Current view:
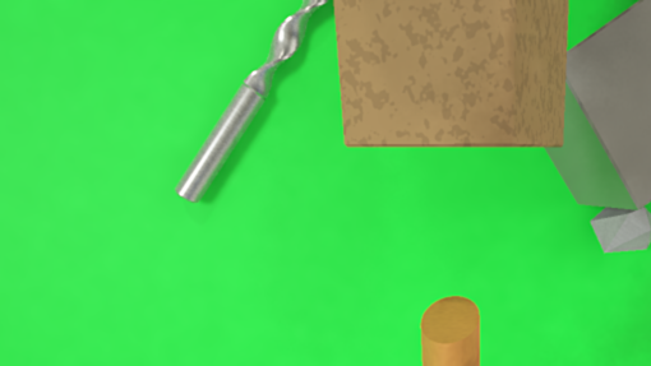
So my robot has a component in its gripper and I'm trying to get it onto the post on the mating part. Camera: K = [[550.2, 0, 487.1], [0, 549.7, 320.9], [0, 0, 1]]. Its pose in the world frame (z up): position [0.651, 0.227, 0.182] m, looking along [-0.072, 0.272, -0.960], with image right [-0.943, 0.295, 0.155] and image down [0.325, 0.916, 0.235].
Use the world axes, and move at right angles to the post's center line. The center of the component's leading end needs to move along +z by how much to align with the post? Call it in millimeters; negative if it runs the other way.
8.3
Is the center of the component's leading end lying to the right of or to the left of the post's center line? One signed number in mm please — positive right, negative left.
2.7
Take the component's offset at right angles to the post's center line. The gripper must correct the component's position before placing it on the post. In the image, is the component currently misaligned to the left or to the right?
To the right
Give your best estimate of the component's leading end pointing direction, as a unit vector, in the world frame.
[0.29, 0.96, -0.06]
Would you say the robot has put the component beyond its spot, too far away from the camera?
Yes
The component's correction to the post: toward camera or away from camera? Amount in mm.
Toward camera, 8.7 mm.
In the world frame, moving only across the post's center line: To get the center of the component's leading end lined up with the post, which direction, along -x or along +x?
+x
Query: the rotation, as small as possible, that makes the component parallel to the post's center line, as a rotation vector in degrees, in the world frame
[0, 0, 0]
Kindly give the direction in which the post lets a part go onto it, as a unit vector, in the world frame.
[0.29, 0.96, -0.06]
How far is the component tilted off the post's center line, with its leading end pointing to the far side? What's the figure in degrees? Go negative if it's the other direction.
0
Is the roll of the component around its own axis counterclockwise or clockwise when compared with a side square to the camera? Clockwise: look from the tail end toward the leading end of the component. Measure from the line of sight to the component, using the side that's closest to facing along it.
clockwise
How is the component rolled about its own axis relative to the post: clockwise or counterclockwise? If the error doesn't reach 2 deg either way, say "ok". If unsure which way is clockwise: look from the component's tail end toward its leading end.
clockwise
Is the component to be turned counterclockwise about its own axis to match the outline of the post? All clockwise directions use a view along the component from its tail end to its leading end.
yes
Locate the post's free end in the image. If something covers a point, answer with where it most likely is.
[450, 316]
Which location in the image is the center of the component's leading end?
[470, 147]
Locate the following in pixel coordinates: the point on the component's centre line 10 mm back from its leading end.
[470, 59]
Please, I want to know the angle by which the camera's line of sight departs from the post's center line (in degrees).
73
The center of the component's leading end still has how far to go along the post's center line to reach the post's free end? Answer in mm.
19.4 mm
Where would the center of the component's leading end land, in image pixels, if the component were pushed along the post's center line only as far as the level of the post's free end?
[472, 297]
